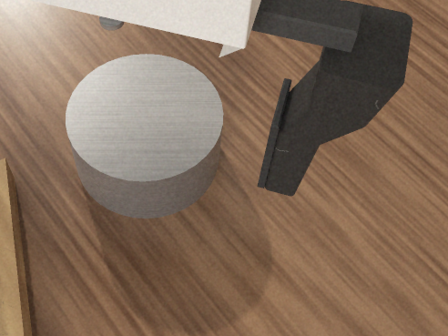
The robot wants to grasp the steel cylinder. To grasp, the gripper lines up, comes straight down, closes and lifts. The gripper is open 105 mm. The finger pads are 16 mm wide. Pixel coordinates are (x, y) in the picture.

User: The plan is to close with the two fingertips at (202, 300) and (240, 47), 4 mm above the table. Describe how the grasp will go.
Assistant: It slips out as the fingers close.
